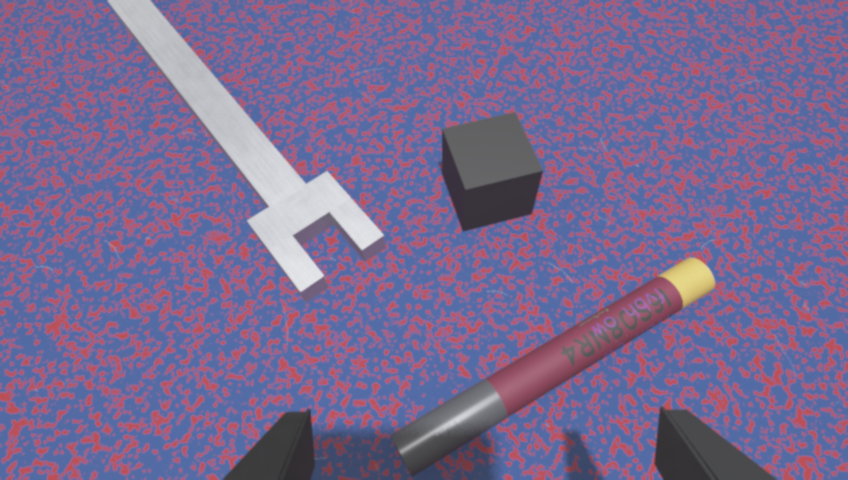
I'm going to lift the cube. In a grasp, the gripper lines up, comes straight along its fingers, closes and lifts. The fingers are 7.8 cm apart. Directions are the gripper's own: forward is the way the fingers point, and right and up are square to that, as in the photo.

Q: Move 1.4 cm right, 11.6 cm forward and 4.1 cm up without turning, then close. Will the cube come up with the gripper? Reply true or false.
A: false
